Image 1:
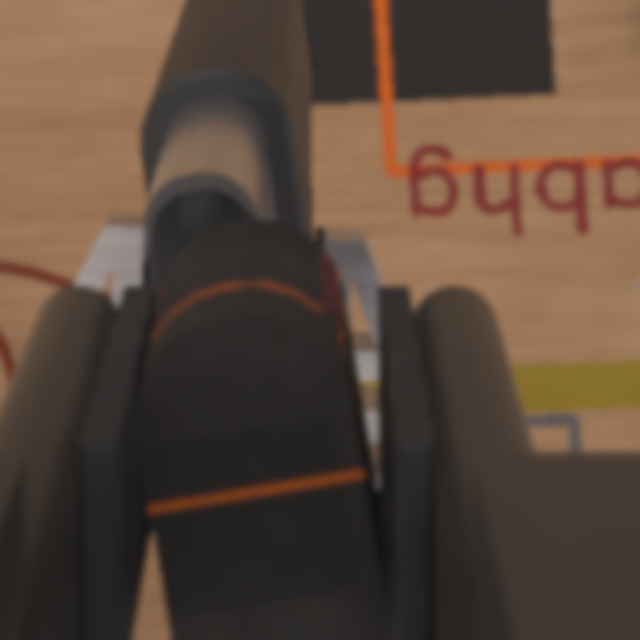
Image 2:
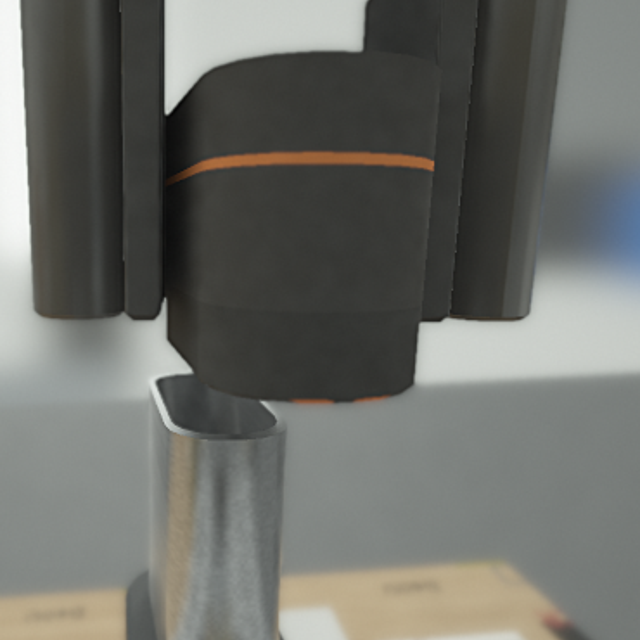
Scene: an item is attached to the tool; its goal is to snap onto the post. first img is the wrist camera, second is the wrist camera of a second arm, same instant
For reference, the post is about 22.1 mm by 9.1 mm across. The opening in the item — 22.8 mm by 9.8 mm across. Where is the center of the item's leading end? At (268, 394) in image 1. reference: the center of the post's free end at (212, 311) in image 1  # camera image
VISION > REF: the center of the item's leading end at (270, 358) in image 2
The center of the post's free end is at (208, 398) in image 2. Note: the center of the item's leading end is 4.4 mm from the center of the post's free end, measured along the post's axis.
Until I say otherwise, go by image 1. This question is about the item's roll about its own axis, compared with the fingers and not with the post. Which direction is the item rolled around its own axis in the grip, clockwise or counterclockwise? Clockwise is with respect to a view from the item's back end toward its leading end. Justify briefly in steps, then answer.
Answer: Across its leading end, its midline runs from (176, 410) to (359, 379)
Square in the fingers, that would run from (174, 394) to (361, 394)
So it's rolled about 10° counterclockwise
Final answer: counterclockwise

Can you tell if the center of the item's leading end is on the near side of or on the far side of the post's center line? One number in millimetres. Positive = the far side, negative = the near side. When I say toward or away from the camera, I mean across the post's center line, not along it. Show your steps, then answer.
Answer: Image 1: leading end at (268, 394), post at (212, 311)
Image 2: leading end at (270, 358), post at (208, 398)
Let g be the gap along the axis, d the offset away from image 1's camera, and s the offset to the right in image 1
s ≈ 4.9 mm
In image 1 it looks 5.3 mm out along the axis: 0.37 g + 0.93 d - 0.04 s = 5.3
In image 2 it looks 3.1 mm out along the axis: 0.97 g - 0.26 d - 0.01 s = 3.1
Solving: g = 4.4 mm, d = 4.2 mm
Final answer: 4.2

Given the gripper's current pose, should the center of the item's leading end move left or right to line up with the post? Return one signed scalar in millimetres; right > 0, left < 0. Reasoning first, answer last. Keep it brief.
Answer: Leading end at (268, 394), post at (212, 311)
Gap along the axis ≈ 4.4 mm
Pushed straight on, it lands at (269, 369)
Its miss has a component of 61.9 px right
Scale that way ≈ 12.76 px/mm
Offset = 61.9 / 12.76 = 4.9 mm
Final answer: -4.9

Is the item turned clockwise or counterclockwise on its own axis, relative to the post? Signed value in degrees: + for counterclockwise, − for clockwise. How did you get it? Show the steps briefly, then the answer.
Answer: Across its leading end, its midline runs from (176, 410) to (359, 379)
Matched to the post, that would run from (175, 407) to (360, 382)
So it's rolled about 2° counterclockwise
Final answer: 2
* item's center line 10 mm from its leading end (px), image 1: (264, 459)
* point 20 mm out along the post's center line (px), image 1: (195, 431)
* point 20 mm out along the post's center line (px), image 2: (212, 150)
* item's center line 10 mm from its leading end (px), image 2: (275, 223)
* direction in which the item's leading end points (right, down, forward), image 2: [-0.01, 0.98, 0.21]
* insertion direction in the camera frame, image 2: [-0.01, 0.98, 0.21]
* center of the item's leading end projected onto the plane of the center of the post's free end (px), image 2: (268, 413)

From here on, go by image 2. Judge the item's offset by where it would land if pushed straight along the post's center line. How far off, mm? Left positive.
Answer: -4.9 mm

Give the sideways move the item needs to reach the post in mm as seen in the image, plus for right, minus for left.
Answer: -4.9 mm
